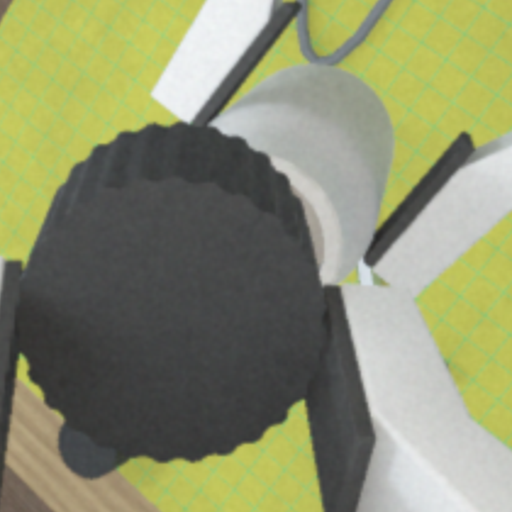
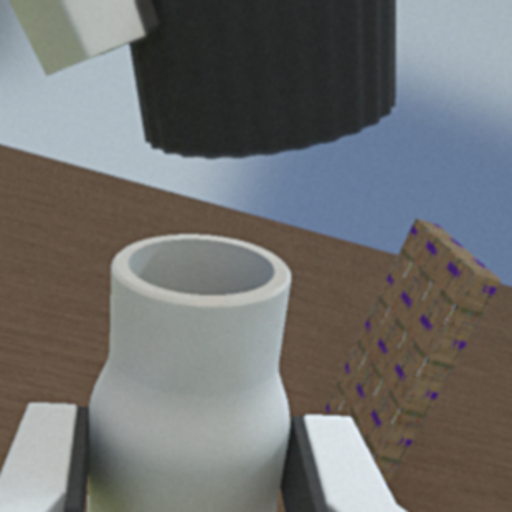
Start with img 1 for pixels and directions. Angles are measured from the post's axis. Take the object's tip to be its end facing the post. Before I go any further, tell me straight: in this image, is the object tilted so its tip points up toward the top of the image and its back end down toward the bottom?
Yes
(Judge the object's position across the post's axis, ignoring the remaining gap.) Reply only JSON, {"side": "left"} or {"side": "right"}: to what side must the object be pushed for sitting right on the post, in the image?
{"side": "right"}
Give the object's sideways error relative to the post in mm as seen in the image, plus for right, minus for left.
-4.8 mm
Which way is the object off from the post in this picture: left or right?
left
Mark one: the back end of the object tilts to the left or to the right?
right
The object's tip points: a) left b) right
a
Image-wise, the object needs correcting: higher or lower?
Lower
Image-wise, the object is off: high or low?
High
